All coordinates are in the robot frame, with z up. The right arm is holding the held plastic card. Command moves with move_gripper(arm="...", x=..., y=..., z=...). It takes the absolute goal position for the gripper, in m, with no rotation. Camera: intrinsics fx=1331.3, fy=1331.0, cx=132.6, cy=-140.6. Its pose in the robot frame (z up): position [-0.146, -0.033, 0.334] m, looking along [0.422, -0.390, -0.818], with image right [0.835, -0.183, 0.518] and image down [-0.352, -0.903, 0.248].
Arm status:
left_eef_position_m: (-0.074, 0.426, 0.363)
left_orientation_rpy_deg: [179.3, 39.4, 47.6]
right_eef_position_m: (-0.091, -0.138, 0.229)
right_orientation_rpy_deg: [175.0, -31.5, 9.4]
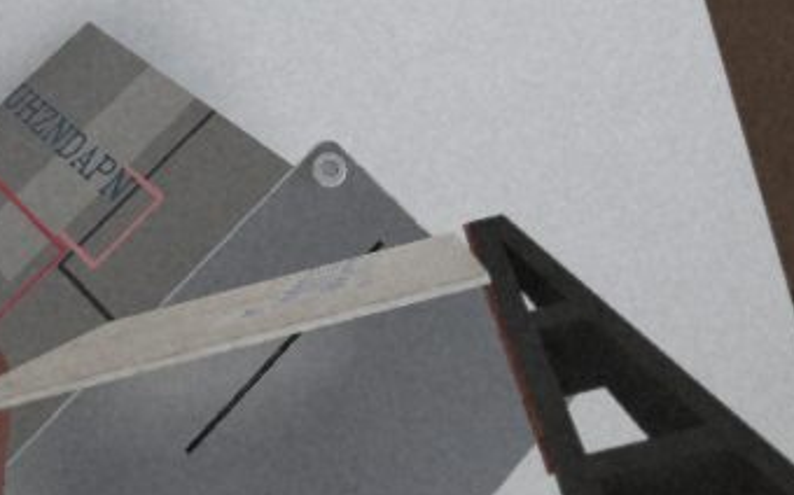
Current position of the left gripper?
(-0.074, 0.426, 0.363)
